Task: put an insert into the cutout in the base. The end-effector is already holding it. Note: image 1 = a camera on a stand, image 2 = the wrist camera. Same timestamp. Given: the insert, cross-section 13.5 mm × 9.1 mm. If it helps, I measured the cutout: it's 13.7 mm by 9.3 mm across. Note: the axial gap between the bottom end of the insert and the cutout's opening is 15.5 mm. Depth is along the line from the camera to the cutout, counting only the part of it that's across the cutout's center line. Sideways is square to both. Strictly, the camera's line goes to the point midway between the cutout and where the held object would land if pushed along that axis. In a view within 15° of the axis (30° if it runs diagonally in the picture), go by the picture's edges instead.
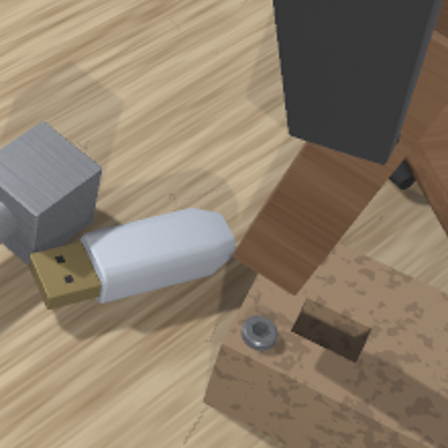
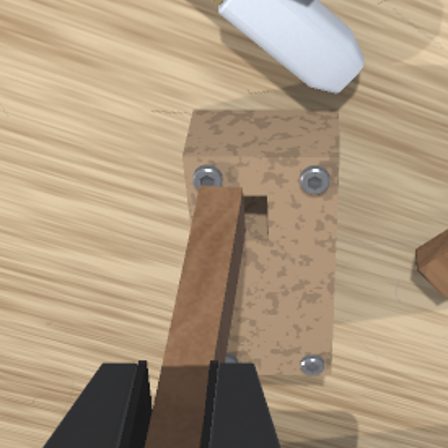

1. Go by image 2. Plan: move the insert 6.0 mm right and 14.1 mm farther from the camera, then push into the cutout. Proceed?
Not yet. Tilt the insert's tail end 11 degrees closer to the camera, pivoting on its tip. Then make that move, and push it straight in.
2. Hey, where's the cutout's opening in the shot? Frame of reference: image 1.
[331, 330]
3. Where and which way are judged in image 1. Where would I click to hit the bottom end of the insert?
[271, 261]
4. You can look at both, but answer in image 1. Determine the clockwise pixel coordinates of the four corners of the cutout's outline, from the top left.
[306, 297], [372, 328], [357, 363], [290, 331]
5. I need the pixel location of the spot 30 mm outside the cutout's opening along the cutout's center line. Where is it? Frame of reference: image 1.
[372, 234]
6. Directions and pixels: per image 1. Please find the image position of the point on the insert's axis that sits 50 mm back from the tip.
[383, 107]
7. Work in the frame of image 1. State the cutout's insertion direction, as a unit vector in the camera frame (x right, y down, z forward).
[-0.10, 0.73, 0.68]
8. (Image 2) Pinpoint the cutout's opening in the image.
[249, 218]
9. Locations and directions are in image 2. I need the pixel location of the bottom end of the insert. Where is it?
[223, 206]
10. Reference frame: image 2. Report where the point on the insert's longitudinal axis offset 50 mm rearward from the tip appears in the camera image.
[187, 405]
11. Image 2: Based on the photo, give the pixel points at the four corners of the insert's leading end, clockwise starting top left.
[204, 185], [239, 187], [242, 225], [209, 223]
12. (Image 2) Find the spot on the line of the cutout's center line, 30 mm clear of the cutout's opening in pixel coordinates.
[239, 302]
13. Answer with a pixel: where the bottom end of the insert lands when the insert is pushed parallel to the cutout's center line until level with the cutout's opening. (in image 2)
[230, 166]
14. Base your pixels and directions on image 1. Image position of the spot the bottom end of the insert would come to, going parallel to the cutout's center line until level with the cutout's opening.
[254, 309]
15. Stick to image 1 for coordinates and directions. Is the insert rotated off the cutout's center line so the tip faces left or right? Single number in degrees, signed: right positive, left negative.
-10
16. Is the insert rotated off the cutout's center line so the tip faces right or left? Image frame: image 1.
Left
